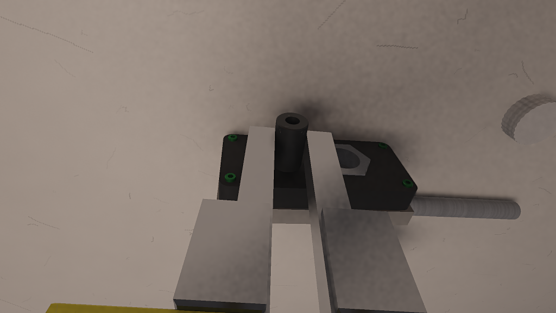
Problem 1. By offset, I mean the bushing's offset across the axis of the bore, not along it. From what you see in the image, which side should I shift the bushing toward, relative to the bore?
The right
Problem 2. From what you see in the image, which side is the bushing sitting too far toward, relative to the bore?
The left
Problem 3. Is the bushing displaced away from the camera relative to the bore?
No
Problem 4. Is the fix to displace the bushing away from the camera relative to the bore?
Yes
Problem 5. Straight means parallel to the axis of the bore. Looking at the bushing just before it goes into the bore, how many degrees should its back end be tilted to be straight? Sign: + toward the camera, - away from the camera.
-4°
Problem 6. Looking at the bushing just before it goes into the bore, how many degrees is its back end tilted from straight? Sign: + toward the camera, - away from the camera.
+4°
